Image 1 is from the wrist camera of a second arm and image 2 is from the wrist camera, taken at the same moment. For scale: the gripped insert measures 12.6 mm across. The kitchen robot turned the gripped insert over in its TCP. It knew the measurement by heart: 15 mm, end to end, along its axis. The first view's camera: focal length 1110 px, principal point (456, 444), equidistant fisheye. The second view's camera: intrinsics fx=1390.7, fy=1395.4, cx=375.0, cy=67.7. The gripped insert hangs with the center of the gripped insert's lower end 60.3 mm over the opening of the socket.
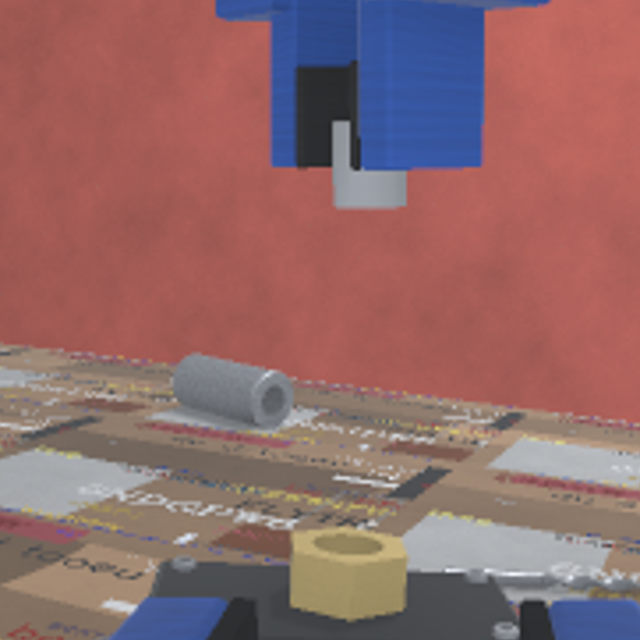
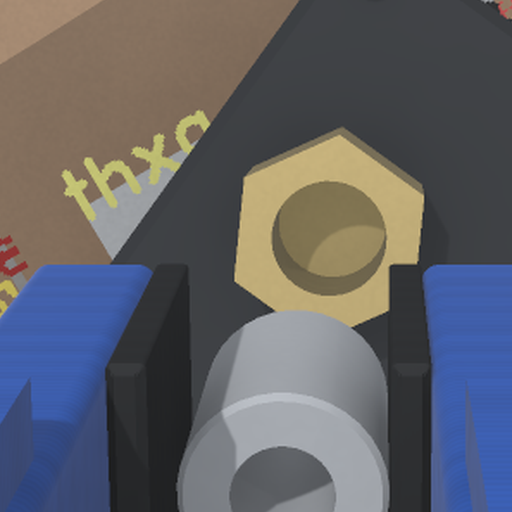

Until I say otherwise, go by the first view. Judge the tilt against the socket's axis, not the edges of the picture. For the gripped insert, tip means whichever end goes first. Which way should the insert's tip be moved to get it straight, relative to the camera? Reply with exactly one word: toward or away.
toward
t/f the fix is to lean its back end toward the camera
false
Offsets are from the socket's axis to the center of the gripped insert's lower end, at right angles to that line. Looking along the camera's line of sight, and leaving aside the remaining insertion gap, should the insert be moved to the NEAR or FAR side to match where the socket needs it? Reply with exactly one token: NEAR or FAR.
FAR
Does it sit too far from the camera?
No.
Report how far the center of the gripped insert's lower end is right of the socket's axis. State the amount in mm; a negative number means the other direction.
-0.8
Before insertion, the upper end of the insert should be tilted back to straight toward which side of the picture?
Right
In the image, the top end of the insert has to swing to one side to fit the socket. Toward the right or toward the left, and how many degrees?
Toward the right, 5.2°
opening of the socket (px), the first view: (348, 544)
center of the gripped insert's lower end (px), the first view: (370, 205)
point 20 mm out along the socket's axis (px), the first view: (356, 435)
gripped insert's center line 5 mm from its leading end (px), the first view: (370, 176)
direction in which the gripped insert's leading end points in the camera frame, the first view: [0.00, 0.96, 0.28]
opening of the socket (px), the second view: (329, 238)
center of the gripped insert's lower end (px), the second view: (296, 397)
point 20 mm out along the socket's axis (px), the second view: (321, 272)
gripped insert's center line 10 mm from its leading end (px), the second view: (287, 461)
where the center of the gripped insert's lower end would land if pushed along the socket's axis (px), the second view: (329, 248)
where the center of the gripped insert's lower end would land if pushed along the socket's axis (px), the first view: (344, 545)
